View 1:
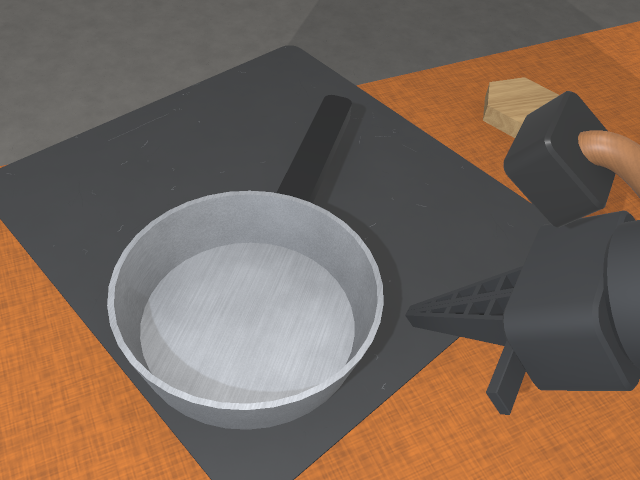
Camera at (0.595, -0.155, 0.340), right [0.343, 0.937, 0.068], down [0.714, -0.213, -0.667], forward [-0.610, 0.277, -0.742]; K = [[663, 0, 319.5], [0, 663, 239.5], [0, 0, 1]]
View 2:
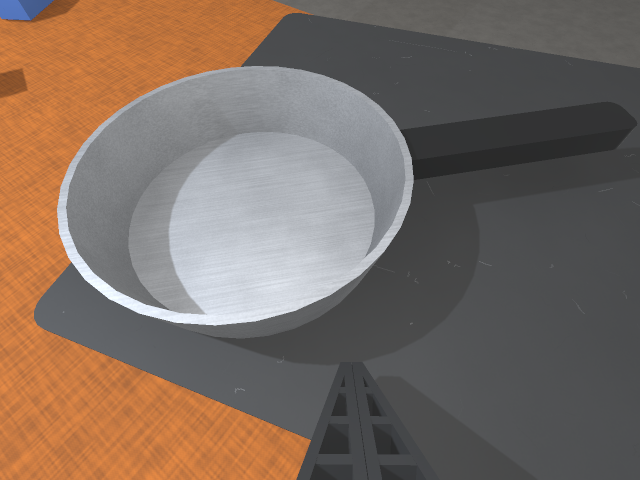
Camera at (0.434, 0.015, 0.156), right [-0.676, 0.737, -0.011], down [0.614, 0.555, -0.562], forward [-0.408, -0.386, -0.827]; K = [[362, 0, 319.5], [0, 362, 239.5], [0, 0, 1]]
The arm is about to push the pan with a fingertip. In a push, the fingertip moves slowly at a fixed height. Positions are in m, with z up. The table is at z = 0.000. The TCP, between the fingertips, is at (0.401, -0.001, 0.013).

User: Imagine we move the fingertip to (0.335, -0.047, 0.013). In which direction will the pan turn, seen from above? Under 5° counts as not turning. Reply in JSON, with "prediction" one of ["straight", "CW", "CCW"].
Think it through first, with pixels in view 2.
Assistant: The push goes from (351, 373) to (364, 210).
In view 2, it goes mostly up.
The center of mass is at (267, 197).
The push's line passes right of the center of mass.
Pushing up, right of the center of mass, turns it counterclockwise.
Answer: {"prediction": "CCW"}
